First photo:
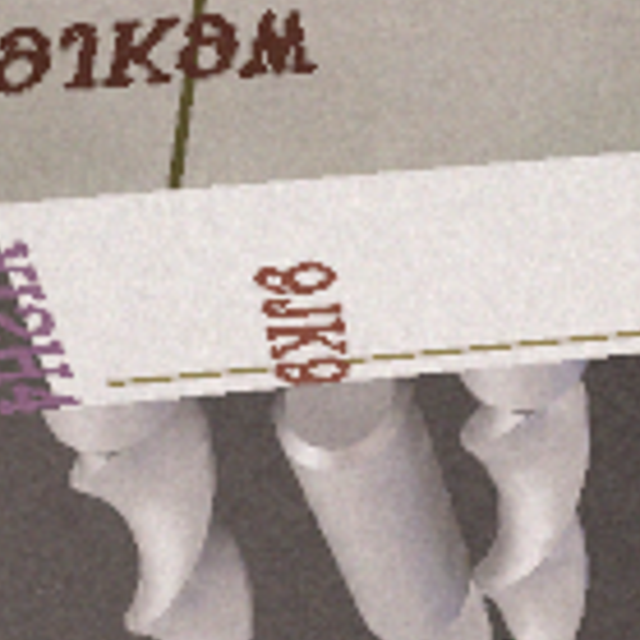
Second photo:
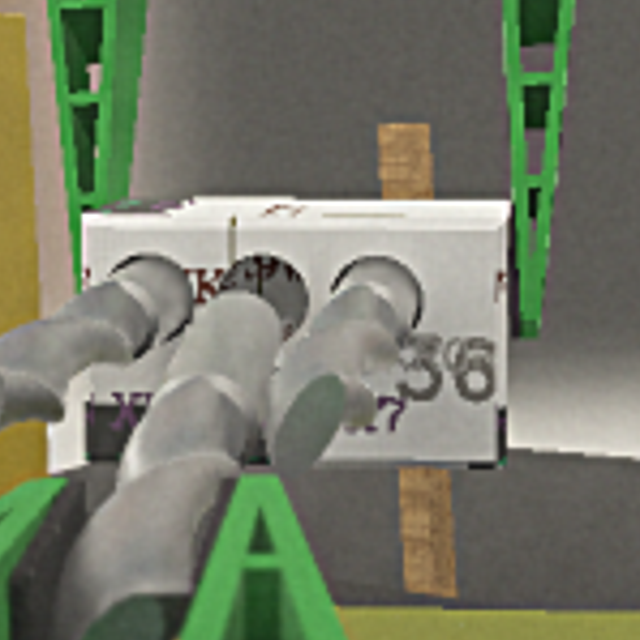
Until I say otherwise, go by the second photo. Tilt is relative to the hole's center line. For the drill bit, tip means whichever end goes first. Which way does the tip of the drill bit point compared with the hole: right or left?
Left
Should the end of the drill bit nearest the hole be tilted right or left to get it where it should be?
right
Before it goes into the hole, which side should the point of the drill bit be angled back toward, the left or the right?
It should be angled back toward the right.
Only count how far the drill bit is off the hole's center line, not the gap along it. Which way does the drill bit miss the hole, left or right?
right
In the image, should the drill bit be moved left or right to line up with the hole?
Left
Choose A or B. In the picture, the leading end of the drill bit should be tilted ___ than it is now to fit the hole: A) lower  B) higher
A
